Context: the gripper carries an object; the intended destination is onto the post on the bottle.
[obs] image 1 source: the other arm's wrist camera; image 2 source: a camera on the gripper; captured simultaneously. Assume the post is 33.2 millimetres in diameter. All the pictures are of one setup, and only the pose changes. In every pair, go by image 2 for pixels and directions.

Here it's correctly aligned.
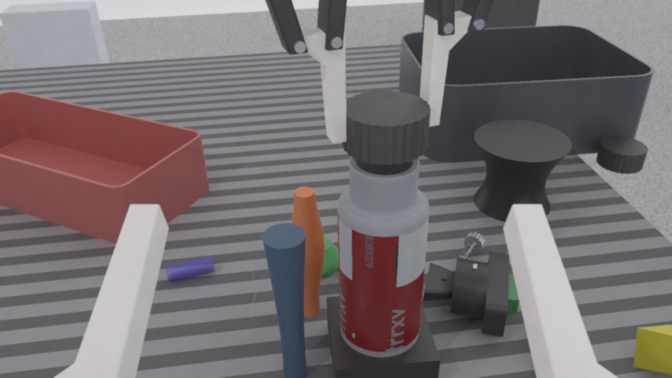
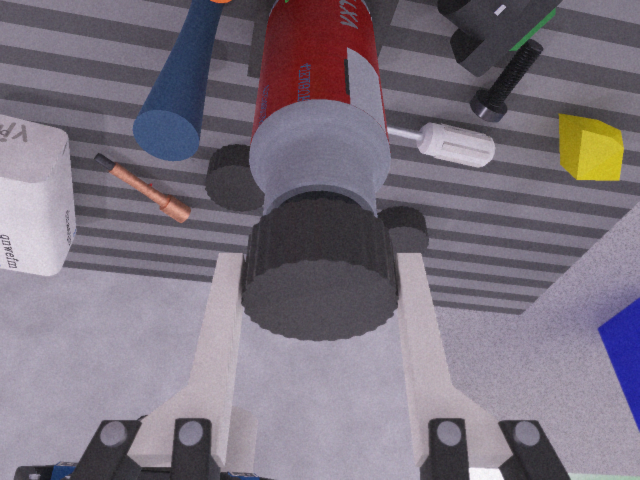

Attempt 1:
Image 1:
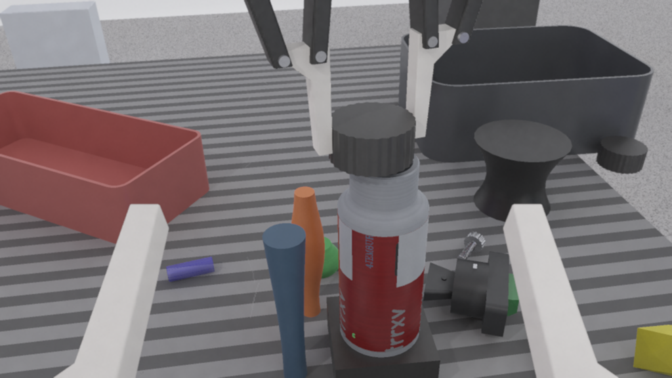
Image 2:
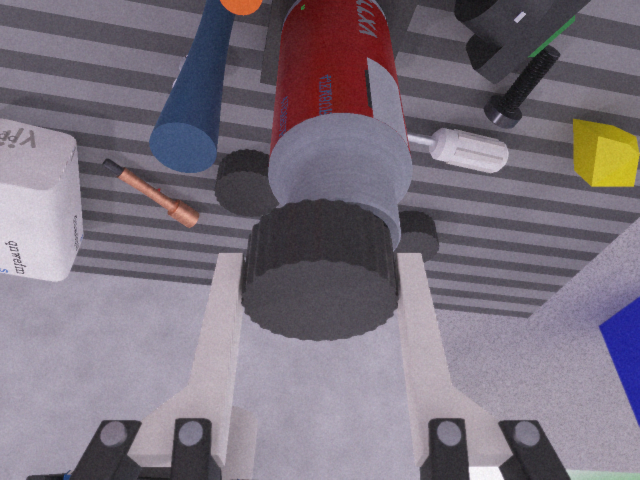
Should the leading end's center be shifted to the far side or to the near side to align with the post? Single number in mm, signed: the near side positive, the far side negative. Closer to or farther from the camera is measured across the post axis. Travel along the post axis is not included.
-1.1
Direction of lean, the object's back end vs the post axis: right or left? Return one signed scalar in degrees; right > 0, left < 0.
0
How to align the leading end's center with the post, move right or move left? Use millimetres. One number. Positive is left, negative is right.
-6.3
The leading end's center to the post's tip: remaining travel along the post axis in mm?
3.4 mm

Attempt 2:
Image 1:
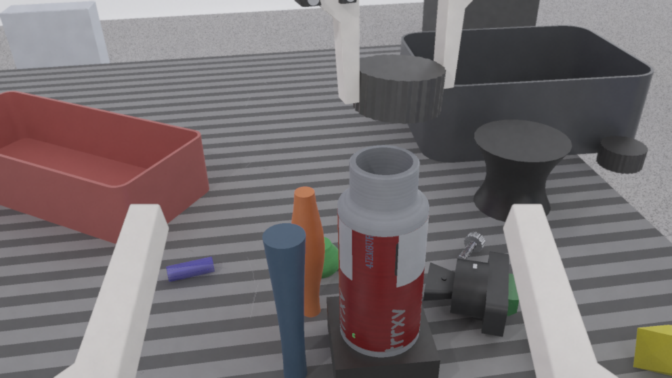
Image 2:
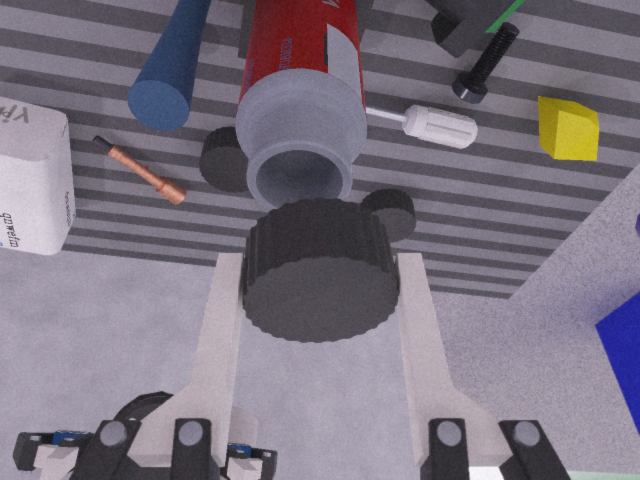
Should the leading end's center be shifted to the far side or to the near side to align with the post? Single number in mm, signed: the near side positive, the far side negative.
-0.9
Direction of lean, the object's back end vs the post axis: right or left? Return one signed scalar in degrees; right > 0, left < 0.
4
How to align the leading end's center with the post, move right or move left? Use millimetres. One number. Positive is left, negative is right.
5.6
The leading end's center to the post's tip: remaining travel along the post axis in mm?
26.1 mm
